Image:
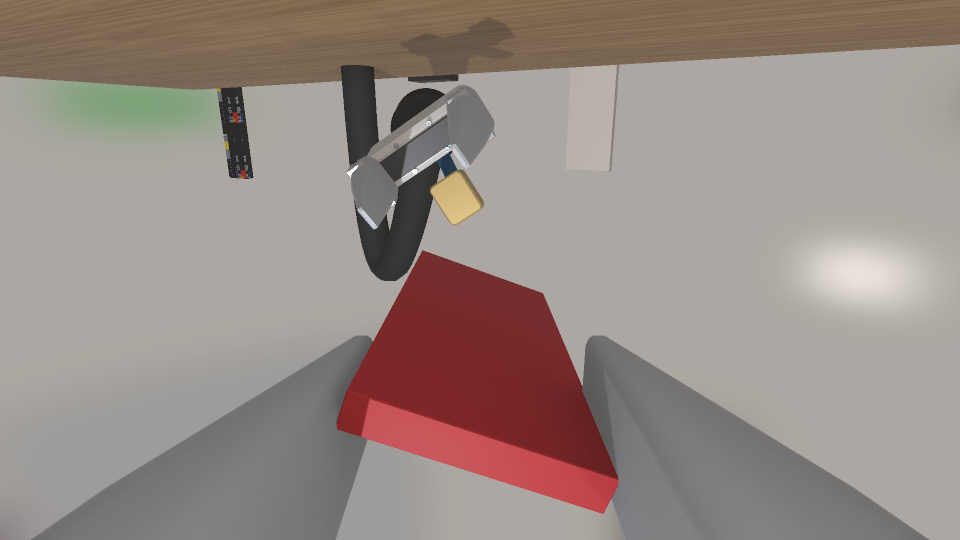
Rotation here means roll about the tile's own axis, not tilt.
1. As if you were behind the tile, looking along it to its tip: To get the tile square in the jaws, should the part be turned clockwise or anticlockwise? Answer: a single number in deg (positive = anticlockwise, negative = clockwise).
20
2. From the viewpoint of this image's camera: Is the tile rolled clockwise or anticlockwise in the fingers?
Clockwise
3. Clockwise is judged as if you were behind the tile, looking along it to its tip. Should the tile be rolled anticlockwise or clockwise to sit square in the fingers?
Anticlockwise
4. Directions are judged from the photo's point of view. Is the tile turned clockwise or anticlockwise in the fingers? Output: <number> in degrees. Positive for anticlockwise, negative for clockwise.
-20
